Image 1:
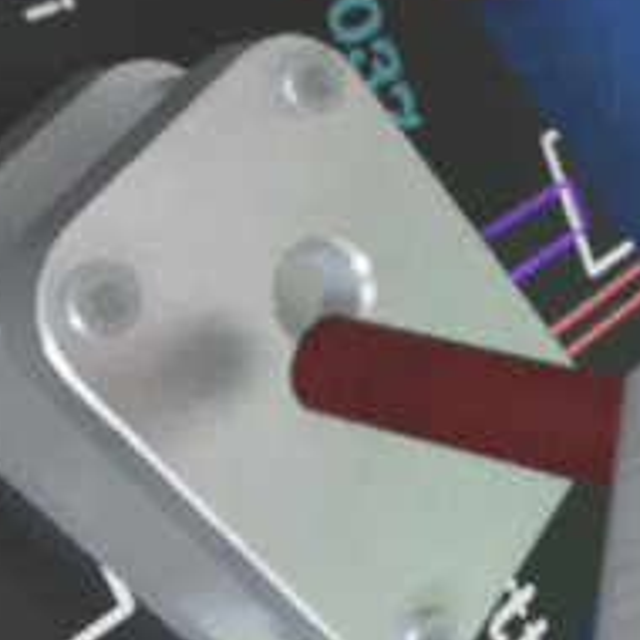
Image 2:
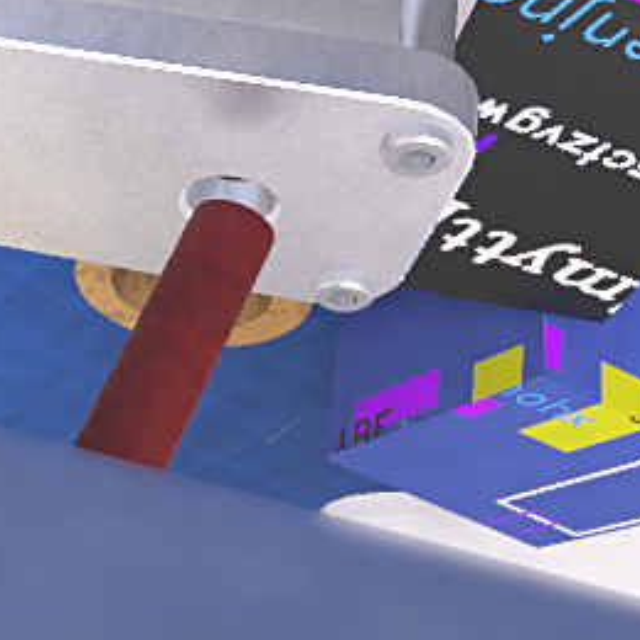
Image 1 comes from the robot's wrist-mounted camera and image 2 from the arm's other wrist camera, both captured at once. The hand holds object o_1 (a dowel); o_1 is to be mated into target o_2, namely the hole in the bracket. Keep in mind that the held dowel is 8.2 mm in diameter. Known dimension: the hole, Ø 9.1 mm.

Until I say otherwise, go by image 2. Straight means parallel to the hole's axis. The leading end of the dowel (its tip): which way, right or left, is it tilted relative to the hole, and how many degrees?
Right, 14°

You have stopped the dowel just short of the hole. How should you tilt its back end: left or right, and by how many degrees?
Right, 14°

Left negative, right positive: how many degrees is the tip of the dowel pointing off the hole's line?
14°

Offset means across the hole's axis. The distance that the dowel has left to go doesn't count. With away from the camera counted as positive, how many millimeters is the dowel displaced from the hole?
-8 mm

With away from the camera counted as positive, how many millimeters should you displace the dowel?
8 mm

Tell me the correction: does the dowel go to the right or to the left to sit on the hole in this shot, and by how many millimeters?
To the left, 1 millimeter
